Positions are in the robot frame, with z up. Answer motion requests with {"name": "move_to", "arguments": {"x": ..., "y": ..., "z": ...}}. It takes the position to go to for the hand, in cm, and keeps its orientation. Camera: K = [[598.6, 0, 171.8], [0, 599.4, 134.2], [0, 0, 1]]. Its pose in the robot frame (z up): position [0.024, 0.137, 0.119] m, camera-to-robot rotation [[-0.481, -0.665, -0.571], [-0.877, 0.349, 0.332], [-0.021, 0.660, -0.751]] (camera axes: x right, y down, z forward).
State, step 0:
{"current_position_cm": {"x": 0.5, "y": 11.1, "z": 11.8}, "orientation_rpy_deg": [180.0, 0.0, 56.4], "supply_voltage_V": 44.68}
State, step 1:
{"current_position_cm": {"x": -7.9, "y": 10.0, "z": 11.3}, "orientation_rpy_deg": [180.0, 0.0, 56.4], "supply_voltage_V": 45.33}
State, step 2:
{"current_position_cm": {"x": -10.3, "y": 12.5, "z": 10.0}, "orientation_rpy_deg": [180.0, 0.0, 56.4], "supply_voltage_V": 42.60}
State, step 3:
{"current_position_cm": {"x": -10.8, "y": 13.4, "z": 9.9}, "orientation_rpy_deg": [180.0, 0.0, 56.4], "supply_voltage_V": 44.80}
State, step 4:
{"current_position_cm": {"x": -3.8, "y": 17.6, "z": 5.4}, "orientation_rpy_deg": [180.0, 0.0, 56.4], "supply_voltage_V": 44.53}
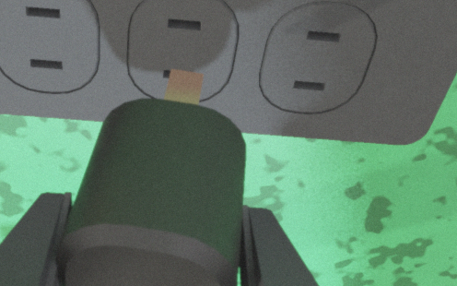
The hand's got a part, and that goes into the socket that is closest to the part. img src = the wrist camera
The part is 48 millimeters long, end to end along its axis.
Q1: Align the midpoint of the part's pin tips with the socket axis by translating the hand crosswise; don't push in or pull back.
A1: {"name": "move_to", "arguments": {"x": -3.5, "y": 17.5, "z": 5.4}}
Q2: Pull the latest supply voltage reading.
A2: 44.53 V
